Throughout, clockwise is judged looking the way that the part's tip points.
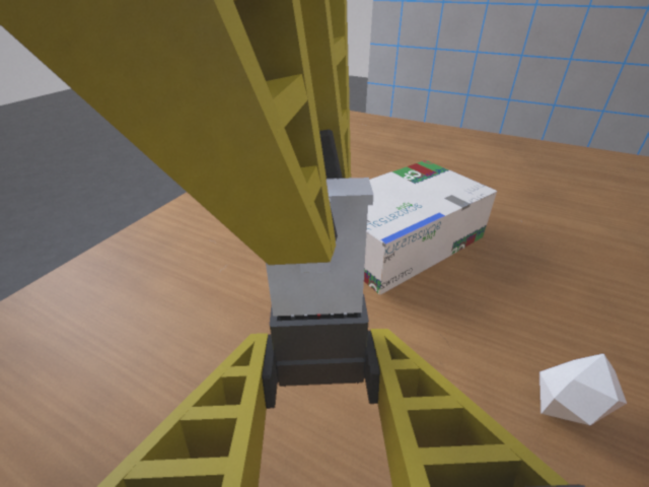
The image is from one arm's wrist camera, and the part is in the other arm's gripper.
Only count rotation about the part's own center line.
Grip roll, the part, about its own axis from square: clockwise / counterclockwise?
counterclockwise
